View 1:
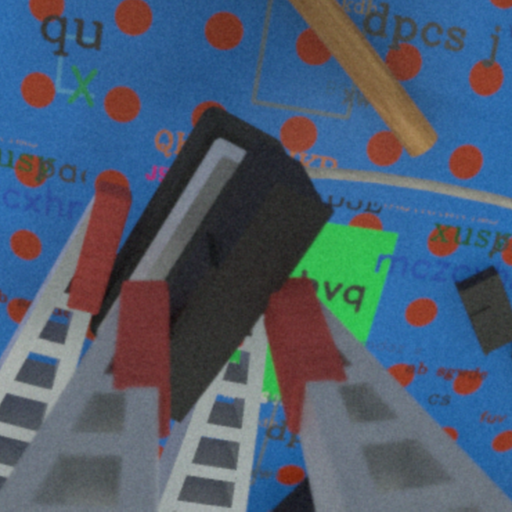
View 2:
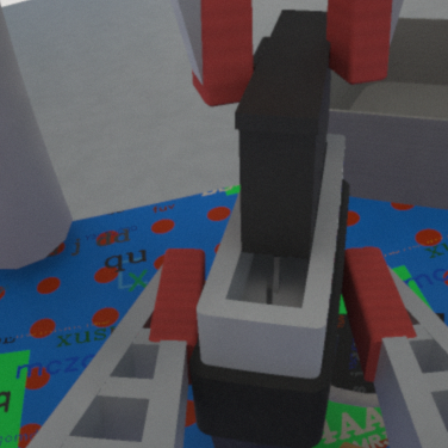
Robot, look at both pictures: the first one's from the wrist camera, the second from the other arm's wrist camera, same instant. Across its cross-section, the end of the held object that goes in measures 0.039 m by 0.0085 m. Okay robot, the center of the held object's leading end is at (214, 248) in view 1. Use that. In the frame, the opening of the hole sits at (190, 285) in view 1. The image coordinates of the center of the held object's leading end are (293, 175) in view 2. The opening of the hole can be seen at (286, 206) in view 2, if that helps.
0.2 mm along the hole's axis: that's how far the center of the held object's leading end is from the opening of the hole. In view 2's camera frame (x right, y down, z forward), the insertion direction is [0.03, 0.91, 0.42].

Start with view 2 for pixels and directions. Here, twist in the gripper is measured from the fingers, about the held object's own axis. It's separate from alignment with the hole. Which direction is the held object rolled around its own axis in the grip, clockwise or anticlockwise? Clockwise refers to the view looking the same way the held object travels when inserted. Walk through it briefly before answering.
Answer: Across its leading end, its midline runs from (265, 172) to (321, 177)
Square in the fingers, that would run from (267, 180) to (318, 169)
So it's rolled about 29° clockwise
=> clockwise
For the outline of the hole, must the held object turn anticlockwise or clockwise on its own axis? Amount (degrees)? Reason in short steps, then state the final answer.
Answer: Across its leading end, its midline runs from (265, 172) to (321, 177)
Matched to the hole, that would run from (265, 172) to (321, 177)
So it's rolled about 0°
=> 0 deg
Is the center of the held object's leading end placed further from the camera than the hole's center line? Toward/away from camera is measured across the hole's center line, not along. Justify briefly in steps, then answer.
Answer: View 2: leading end at (293, 175), hole at (286, 206)
View 1: leading end at (214, 248), hole at (190, 285)
Let g be the gap along the axis, d the offset away from view 2's camera, and s the offset to the right in view 2
s ≈ 0.8 mm
In view 2 it looks 4.7 mm out along the axis: 0.82 g + 0.58 d = 4.7
In view 1 it looks -5.7 mm out along the axis: 0.52 g - 0.76 d + 0.39 s = -5.7
Solving: g = 0.1 mm, d = 8.0 mm
=> yes
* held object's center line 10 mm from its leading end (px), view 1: (219, 279)
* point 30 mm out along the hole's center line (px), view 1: (198, 402)
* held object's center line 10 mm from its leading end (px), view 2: (295, 115)
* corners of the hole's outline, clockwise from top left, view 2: (276, 137), (327, 141), (302, 308), (225, 299)
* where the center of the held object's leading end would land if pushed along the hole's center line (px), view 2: (293, 175)
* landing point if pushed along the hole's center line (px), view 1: (214, 247)
